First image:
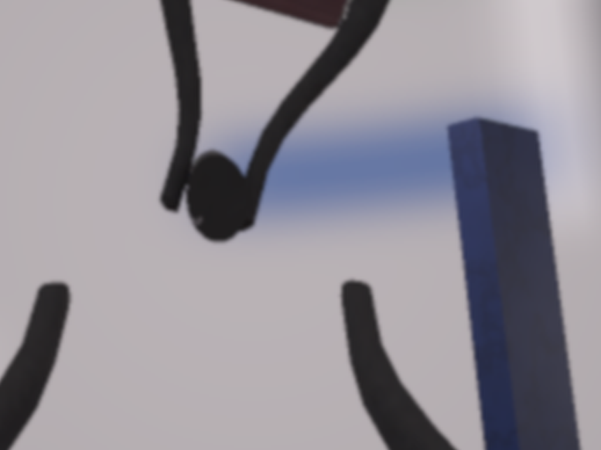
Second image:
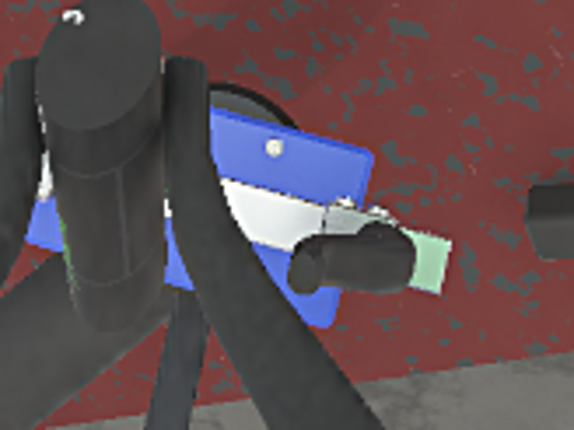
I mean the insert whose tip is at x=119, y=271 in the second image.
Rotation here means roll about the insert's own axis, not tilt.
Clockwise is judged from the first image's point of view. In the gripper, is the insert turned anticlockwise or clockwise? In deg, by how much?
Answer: 20° anticlockwise
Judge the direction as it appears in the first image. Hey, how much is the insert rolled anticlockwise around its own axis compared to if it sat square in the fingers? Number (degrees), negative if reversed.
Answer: +20
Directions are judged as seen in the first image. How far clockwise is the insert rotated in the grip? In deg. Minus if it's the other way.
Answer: -20
